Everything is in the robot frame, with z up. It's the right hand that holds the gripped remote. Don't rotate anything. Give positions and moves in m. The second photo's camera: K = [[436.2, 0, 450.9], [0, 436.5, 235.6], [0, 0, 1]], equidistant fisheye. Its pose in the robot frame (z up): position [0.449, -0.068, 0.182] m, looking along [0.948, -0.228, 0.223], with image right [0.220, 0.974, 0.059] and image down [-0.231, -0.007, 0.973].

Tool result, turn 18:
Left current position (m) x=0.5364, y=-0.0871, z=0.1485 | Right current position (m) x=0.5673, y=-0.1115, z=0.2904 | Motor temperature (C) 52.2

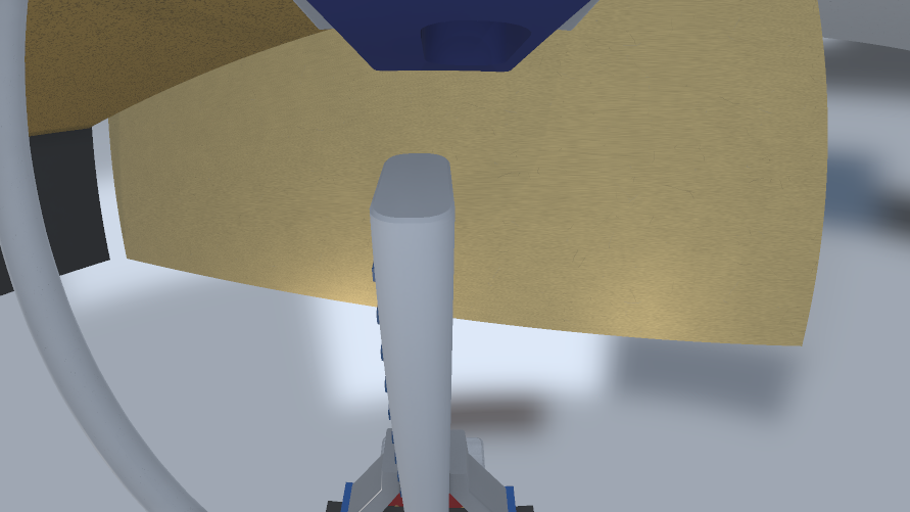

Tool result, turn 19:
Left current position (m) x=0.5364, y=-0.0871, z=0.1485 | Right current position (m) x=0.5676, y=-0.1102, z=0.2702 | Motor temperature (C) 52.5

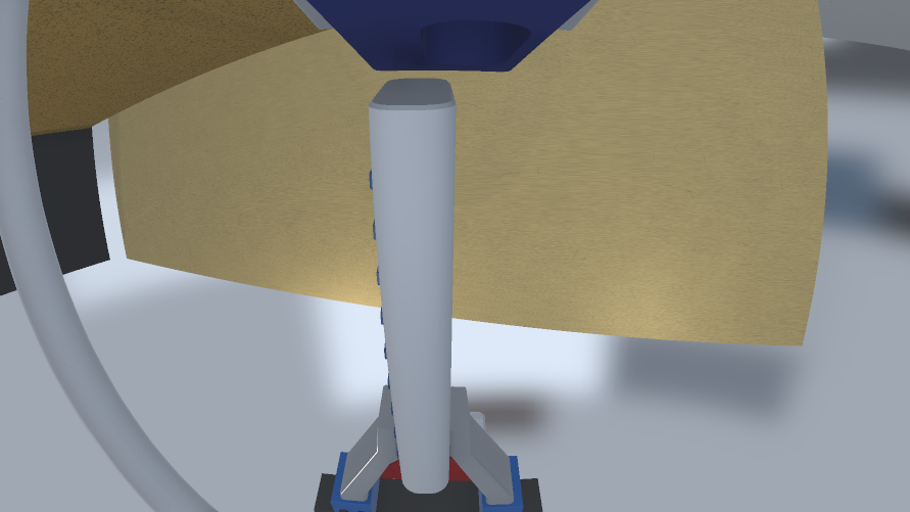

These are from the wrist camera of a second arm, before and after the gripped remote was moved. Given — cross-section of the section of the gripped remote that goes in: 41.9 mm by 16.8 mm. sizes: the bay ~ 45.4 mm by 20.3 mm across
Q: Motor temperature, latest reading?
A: 52.5 C

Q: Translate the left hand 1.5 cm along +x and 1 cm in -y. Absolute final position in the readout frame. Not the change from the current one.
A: x=0.5514, y=-0.0971, z=0.1485
